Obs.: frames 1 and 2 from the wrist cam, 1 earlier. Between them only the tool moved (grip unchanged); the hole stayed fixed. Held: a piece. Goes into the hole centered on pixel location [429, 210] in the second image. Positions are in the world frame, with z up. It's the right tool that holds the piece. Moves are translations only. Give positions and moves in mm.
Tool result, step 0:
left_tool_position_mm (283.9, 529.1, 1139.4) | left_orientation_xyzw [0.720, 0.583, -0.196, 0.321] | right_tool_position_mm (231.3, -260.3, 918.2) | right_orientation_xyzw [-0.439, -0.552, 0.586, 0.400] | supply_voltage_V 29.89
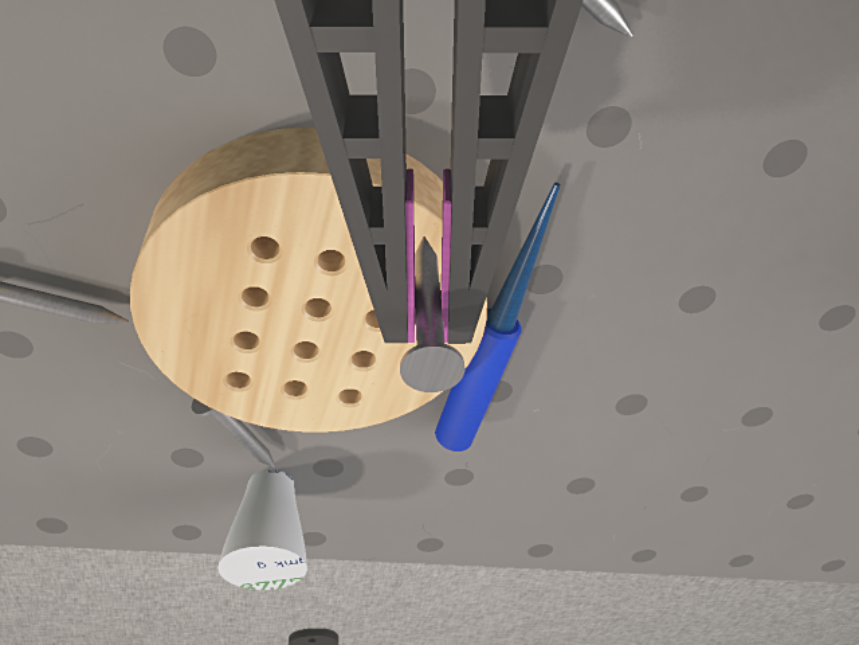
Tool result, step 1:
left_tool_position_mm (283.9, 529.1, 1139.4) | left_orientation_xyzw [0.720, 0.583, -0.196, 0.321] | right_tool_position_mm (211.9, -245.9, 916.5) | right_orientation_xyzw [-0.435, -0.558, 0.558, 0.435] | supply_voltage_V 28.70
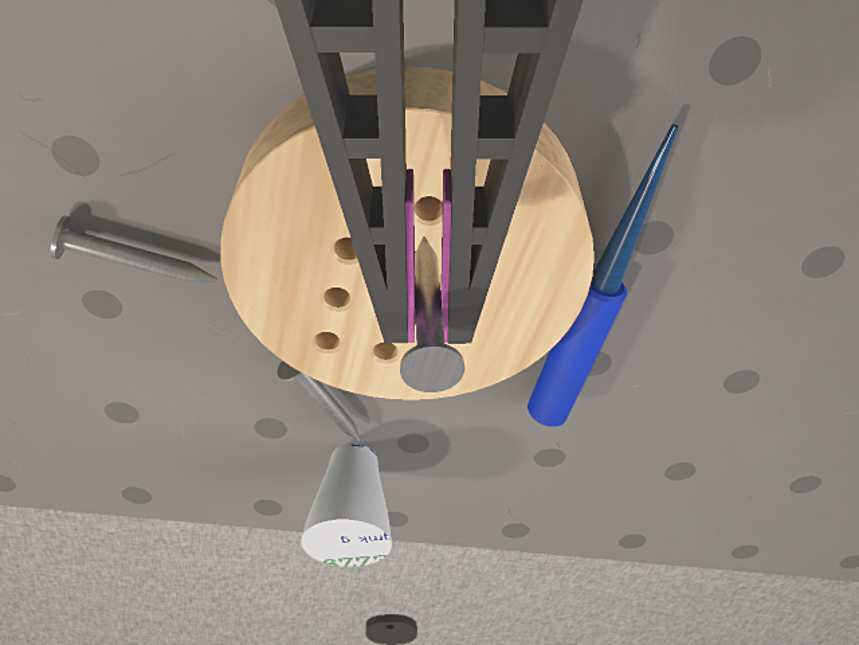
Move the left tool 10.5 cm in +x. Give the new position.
(388.9, 529.1, 1139.4)

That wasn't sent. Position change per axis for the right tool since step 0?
(-19.4, 14.4, -1.7)
